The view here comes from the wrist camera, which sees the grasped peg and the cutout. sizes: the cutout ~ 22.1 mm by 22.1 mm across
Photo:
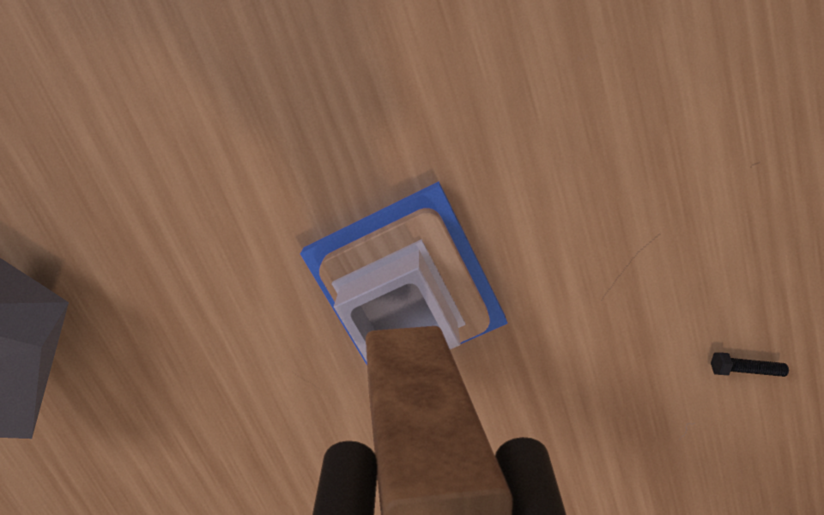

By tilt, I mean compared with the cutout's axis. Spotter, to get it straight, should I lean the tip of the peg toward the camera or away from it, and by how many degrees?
Toward the camera, 4°

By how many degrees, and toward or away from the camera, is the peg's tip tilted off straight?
4 degrees, away from the camera.

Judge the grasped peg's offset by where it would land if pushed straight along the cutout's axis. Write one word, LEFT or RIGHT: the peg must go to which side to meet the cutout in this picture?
LEFT

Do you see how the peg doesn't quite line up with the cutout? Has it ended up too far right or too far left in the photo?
It's ended up too far right.

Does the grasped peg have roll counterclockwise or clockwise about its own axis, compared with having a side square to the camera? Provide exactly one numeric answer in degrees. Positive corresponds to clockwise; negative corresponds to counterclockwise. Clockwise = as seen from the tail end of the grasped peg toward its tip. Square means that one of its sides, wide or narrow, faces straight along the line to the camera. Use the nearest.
10

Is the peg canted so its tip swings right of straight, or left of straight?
Left

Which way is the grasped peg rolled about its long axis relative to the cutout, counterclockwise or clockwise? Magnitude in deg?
Clockwise, 25°

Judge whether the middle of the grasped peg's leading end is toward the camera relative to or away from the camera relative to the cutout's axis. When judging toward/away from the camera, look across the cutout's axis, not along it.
Away
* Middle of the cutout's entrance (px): (397, 326)
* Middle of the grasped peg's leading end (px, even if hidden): (405, 362)
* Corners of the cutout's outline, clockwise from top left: (347, 311), (414, 280), (447, 341), (382, 370)
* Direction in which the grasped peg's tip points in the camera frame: [-0.12, -0.28, 0.95]
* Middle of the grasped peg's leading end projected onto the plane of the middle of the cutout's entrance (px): (406, 339)
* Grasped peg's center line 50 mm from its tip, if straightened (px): (399, 490)
